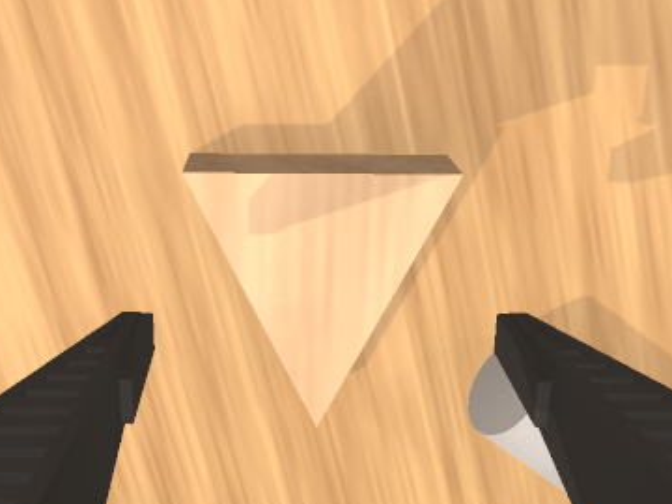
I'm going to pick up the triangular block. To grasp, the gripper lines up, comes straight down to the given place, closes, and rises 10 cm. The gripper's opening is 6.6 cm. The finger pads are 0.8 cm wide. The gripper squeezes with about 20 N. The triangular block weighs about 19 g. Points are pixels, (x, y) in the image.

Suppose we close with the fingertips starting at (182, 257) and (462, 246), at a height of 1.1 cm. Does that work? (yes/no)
yes
